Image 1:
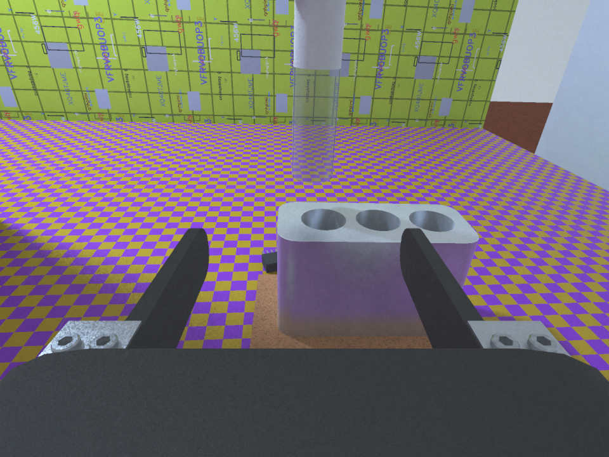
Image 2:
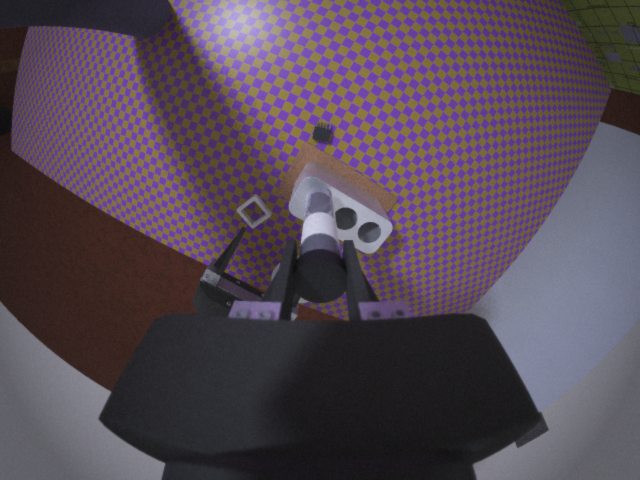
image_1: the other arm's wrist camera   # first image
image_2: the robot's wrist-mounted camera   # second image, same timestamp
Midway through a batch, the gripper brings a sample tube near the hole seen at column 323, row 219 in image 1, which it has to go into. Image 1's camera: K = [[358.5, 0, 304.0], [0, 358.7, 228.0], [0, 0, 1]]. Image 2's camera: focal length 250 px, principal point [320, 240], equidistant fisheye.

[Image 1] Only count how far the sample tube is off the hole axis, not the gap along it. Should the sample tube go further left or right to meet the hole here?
right
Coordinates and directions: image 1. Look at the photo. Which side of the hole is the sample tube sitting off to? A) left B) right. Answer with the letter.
A
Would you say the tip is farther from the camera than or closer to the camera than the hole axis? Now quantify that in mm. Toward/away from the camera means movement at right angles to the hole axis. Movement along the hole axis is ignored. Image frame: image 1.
farther, 12 mm
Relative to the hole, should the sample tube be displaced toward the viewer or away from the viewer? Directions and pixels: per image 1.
Toward the viewer
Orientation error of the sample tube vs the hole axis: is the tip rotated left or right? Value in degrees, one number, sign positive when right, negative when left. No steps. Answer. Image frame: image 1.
0
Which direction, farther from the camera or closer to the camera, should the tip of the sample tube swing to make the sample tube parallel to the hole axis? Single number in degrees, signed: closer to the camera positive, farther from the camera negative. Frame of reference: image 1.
0
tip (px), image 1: [312, 176]
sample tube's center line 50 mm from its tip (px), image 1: [316, 77]
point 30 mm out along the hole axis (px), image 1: [327, 166]
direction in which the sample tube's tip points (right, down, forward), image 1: [-0.03, 0.87, 0.50]
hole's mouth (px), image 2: [318, 204]
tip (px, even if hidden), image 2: [319, 197]
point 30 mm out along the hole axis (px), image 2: [319, 217]
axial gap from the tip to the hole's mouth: 20 mm
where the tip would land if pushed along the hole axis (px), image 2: [319, 190]
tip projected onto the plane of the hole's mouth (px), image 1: [310, 208]
